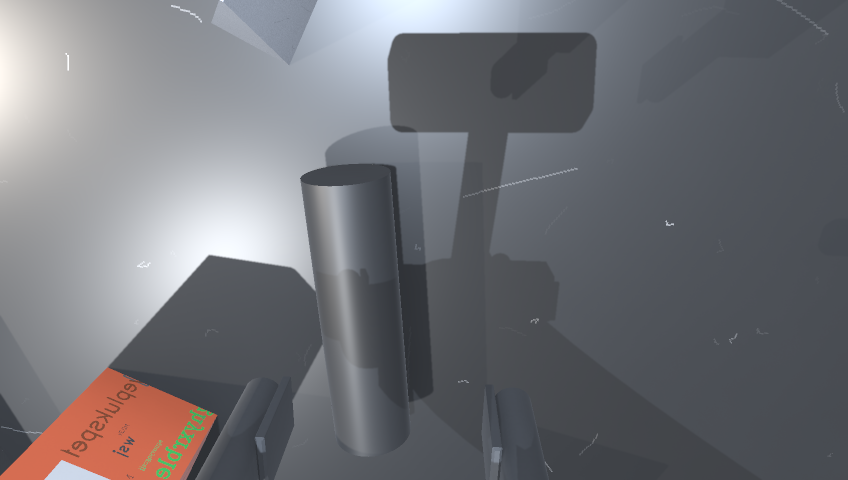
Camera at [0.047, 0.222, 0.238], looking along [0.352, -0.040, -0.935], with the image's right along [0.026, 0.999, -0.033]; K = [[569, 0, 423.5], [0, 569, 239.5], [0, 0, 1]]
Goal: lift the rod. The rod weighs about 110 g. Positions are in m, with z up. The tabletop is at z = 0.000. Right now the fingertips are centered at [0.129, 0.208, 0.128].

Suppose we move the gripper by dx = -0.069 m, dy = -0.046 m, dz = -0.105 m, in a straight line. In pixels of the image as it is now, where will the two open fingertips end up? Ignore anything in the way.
[220, 65] and [340, 68]

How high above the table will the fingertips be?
0.023 m

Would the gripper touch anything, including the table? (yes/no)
no

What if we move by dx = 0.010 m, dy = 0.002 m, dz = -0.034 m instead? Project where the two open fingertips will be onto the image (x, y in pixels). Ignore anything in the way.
[331, 358] and [480, 364]

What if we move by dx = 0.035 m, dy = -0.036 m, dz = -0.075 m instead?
[258, 355] and [374, 359]
